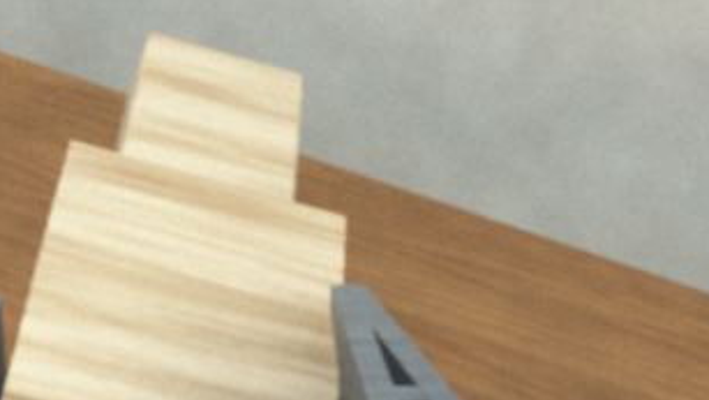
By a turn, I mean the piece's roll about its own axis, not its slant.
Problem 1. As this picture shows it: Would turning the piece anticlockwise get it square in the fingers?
Yes

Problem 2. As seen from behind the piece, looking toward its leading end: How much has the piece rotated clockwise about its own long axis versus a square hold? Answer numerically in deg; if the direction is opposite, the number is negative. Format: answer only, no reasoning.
16
